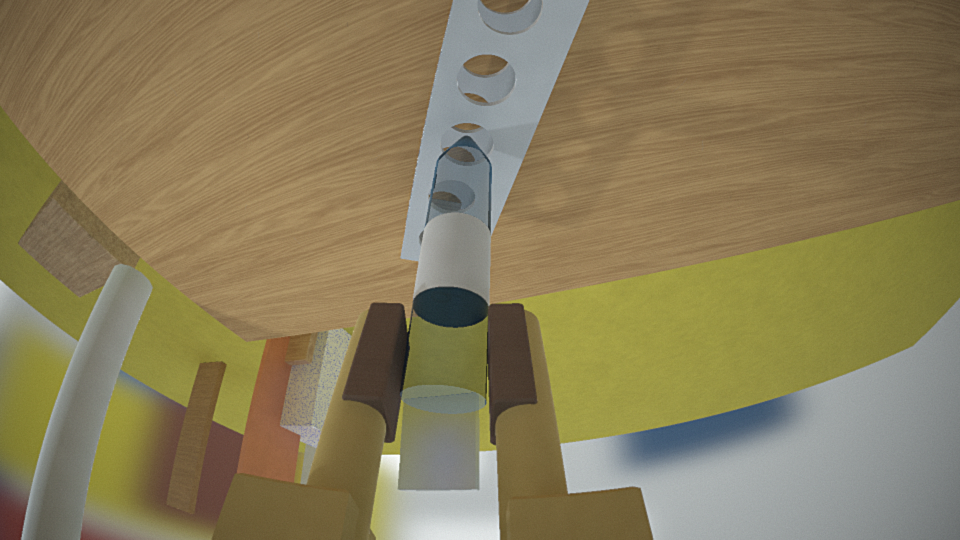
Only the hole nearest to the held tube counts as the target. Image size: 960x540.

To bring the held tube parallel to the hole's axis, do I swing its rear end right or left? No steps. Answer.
right
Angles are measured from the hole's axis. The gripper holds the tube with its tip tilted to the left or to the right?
The tip is tilted to the right.
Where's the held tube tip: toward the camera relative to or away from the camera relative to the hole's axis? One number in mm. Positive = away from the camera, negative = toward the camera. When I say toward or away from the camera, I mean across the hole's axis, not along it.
-4.2
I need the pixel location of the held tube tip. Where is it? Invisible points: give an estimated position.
(466,140)
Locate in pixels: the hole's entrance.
(467,145)
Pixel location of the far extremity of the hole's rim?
(466,166)
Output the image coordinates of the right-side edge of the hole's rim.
(493,146)
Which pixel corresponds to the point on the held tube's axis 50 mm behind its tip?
(458,219)
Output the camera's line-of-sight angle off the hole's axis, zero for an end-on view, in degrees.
35°
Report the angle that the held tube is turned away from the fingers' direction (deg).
19°
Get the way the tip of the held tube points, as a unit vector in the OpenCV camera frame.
[0.04, -0.78, 0.62]
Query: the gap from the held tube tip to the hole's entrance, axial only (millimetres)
2.5 mm
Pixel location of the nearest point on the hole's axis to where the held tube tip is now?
(467,148)
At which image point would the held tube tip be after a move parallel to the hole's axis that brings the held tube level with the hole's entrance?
(466,137)
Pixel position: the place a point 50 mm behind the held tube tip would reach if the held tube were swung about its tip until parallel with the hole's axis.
(464,219)
